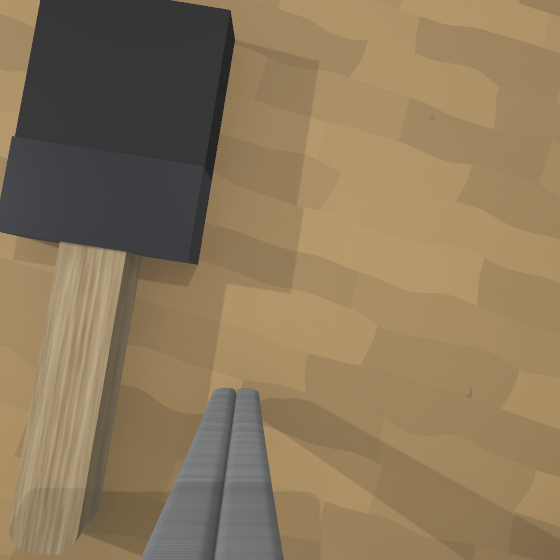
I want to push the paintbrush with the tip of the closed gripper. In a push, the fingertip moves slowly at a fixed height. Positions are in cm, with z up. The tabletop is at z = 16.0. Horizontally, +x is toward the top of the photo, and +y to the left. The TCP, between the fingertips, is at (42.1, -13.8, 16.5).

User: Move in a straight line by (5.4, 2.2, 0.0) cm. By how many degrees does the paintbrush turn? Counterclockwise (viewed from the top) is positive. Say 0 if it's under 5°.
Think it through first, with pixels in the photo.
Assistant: The push goes from (236, 395) to (161, 207).
In the photo, it goes mostly up.
The center of mass is at (108, 217).
The push's line passes right of the center of mass.
Pushing up, right of the center of mass, turns it counterclockwise.
Answer: 10
